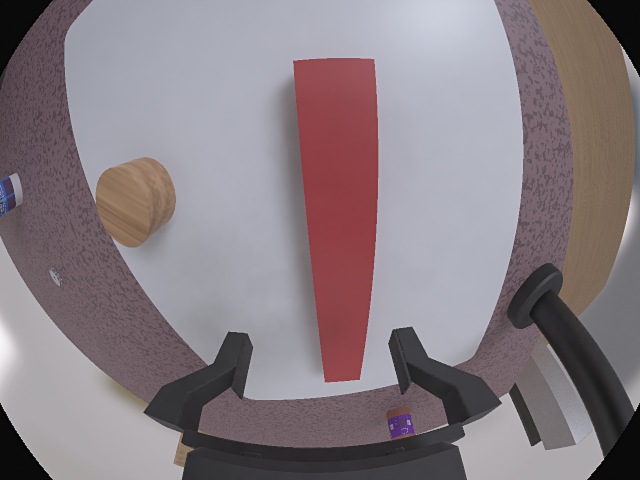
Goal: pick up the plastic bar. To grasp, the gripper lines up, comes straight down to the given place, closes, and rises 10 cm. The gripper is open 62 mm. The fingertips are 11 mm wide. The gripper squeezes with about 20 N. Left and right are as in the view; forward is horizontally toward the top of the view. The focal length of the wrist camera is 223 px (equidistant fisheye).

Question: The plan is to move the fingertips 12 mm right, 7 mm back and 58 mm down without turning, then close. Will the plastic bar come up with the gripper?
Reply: Yes.

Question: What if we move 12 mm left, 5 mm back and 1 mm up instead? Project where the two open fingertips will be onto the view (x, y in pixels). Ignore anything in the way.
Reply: (229, 345) and (363, 346)

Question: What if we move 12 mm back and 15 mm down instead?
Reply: (260, 331) and (378, 328)

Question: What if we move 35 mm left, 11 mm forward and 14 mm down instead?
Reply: (187, 297) and (310, 301)

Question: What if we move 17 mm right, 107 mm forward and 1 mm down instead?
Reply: (265, 41) and (481, 66)

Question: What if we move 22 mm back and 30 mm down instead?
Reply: (267, 322) and (371, 319)

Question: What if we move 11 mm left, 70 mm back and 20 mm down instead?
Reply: (262, 372) and (347, 372)

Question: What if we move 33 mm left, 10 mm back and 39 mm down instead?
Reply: (217, 295) and (315, 296)
